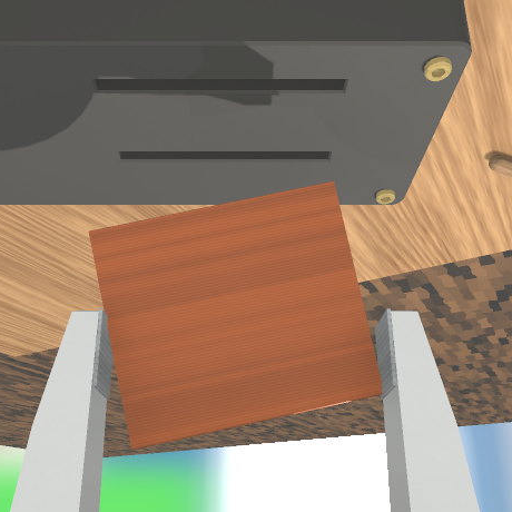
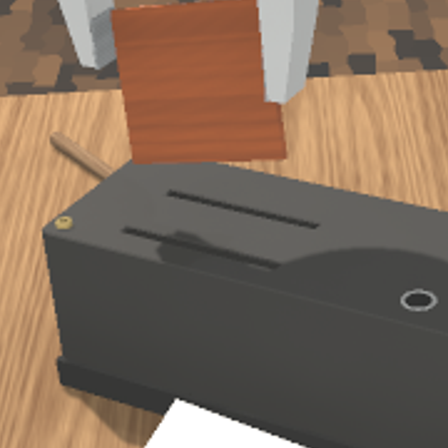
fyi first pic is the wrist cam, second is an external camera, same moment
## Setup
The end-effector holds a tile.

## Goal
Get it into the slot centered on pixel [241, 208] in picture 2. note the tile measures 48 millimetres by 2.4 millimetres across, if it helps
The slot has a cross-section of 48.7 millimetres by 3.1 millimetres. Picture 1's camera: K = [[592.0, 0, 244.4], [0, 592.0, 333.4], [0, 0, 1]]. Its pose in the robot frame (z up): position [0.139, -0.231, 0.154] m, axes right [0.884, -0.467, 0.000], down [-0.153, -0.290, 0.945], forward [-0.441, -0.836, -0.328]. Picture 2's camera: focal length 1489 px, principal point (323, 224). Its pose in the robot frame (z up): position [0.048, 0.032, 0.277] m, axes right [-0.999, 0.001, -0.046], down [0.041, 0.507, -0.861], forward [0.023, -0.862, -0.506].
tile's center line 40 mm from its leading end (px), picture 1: (256, 410)
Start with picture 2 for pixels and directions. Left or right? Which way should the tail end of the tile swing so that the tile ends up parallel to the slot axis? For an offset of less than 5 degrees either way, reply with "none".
none
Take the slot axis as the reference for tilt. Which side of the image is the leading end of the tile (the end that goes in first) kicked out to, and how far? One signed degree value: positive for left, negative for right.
-3°
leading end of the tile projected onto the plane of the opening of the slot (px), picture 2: (215, 236)
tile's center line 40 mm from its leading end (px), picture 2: (186, 10)
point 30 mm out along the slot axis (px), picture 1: (222, 274)
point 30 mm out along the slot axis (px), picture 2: (232, 112)
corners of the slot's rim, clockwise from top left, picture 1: (117, 152), (329, 152), (328, 160), (120, 160)
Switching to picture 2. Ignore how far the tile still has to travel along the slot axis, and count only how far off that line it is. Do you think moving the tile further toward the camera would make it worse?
Yes
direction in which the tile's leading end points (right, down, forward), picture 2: [0.12, 0.97, 0.21]
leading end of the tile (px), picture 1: (212, 207)
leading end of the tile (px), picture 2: (208, 161)
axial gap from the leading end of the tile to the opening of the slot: 23 mm
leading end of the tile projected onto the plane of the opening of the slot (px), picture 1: (214, 108)
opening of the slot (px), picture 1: (224, 156)
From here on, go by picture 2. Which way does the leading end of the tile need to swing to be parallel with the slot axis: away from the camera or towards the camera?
away
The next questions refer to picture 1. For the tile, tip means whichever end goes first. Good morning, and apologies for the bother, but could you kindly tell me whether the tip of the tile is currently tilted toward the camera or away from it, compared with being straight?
Toward
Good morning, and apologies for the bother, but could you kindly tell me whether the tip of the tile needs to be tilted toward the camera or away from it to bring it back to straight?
Away
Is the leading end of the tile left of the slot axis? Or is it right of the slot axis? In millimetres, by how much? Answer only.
left, 2 mm
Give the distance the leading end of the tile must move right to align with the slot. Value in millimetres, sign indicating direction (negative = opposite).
+2
